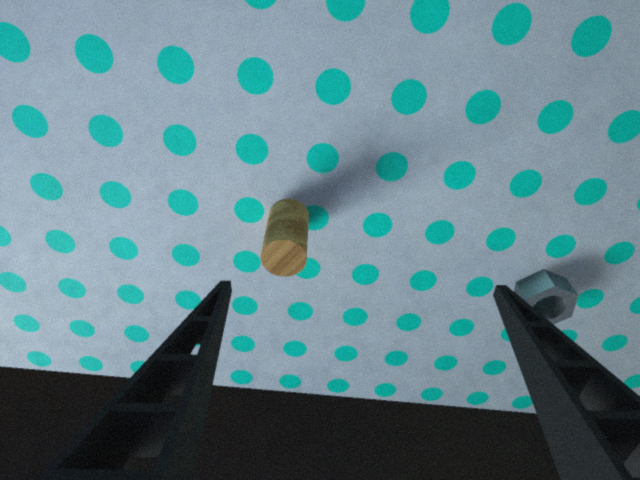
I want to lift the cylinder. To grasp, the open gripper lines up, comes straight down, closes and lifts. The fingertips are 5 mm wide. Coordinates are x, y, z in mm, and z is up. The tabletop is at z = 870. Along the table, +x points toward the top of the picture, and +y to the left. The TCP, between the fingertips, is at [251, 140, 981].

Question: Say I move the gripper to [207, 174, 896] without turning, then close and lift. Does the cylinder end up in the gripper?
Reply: Yes.

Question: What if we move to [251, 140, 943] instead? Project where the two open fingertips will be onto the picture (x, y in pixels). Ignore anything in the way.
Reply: [248, 223] and [463, 226]

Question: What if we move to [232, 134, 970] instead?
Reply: [260, 305] and [492, 308]
